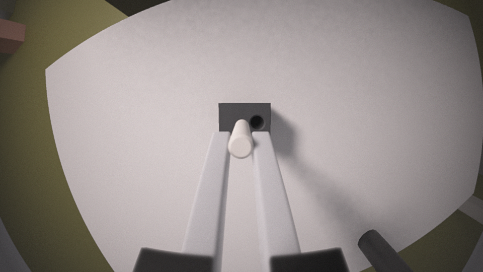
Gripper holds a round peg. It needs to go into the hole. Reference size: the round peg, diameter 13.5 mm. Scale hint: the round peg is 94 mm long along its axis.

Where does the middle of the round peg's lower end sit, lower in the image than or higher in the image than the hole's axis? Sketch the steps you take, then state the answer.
Tip at (242, 126), hole at (257, 122)
Gap along the axis ≈ 15.6 mm
Pushed straight in, it lands at (241, 124)
Its miss has a component of 1.7 px toward the bottom of the picture
Scale that way ≈ 0.92 px/mm
Offset = 1.7 / 0.92 = 1.8 mm
=> lower
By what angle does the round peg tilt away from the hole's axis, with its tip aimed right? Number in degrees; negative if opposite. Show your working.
Tip at (242, 126)
50 mm back along its center line: (241, 134)
If it were straight, that would be at (242, 133)
The difference has a component of 0.7 px left
At about 1.35 px/mm, that's 0.7 / 1.35 = 0.5 mm
Its back end leans asin(0.5 / 50) = 1° that way, so its tip points right
=> +1
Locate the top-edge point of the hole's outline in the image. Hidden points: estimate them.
(257, 115)
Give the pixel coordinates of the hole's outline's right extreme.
(264, 122)
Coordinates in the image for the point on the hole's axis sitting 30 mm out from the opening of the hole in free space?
(260, 125)
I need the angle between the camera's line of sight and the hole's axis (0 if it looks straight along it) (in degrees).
7°
